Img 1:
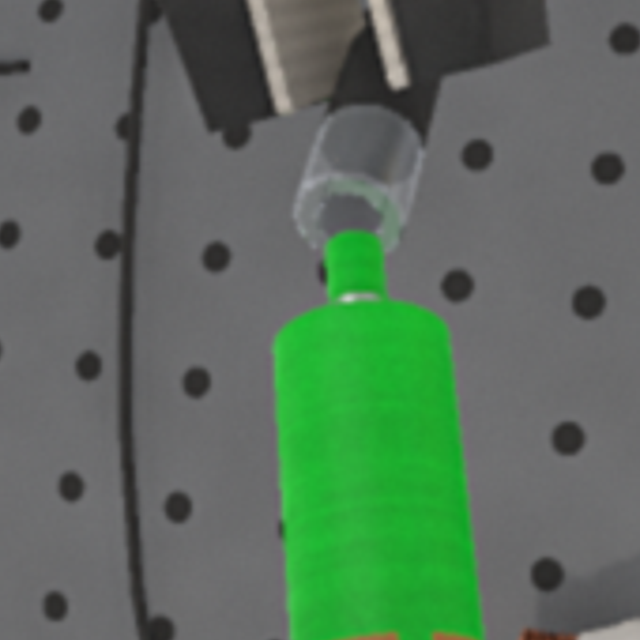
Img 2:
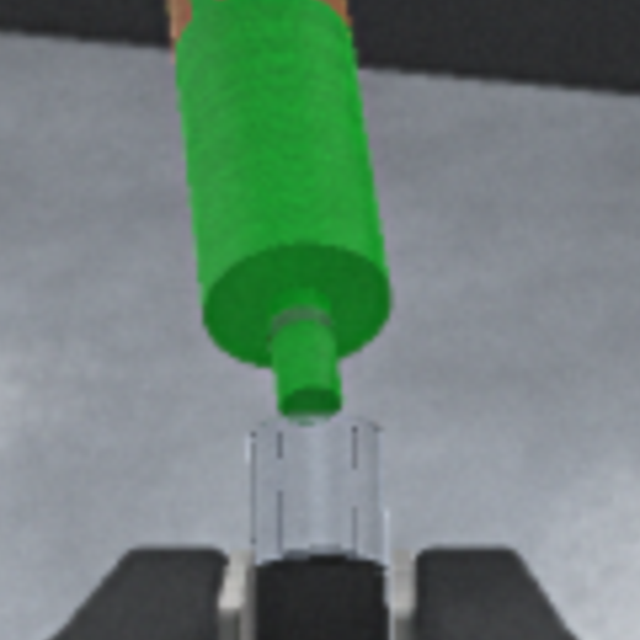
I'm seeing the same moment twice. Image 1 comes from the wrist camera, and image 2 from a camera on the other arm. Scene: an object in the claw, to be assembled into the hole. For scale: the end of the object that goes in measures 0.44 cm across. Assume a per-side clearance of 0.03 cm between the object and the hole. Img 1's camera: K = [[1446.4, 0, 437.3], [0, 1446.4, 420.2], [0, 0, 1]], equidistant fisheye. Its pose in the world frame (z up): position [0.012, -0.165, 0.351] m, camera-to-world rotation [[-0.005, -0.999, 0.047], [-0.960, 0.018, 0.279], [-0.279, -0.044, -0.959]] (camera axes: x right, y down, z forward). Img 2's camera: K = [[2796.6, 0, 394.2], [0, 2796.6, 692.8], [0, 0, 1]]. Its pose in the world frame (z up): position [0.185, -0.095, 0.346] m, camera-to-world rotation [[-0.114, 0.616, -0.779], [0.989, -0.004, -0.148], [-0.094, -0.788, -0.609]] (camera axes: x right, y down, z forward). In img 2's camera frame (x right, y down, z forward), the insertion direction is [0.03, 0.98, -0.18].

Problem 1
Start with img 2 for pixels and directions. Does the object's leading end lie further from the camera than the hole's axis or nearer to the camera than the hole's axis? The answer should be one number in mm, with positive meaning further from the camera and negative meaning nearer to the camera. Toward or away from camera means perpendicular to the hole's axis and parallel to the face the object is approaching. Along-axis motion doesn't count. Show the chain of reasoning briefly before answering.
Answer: Img 2: tip at x=310, y=406, hole at x=316, y=430
Img 1: tip at x=353, y=245, hole at x=348, y=220
Let g be the gap along the axis, d the offset away from img 2's camera, and s the offset to the right in img 2
s ≈ -0.3 mm
In img 2 it looks 1.6 mm out along the axis: 0.96 g - 0.28 d = 1.6
In img 1 it looks 1.8 mm out along the axis: 0.64 g + 0.61 d + 0.46 s = 1.8
Solving: g = 2.0 mm, d = 1.1 mm
=> 1.1
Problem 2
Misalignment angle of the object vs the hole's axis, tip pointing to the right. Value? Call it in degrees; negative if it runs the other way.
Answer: 5
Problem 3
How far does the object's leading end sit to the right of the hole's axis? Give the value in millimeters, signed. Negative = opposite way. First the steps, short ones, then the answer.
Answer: Tip at x=310, y=406, hole at x=316, y=430
Gap along the axis ≈ 2.0 mm
Pushed straight in, it lands at x=311, y=434
Its miss has a component of 4.6 px to the left
Scale that way ≈ 15.22 px/mm
Offset = 4.6 / 15.22 = 0.3 mm
=> -0.3
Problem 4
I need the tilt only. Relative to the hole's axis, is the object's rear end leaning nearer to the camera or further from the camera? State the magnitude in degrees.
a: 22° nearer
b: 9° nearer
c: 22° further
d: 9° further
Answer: c
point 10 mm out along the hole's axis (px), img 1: x=324, y=305
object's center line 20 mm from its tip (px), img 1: x=373, y=488
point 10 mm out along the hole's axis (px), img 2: x=312, y=284
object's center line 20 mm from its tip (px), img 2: x=281, y=183
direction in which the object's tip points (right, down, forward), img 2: [0.12, 0.83, -0.54]
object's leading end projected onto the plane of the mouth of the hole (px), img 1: x=358, y=230
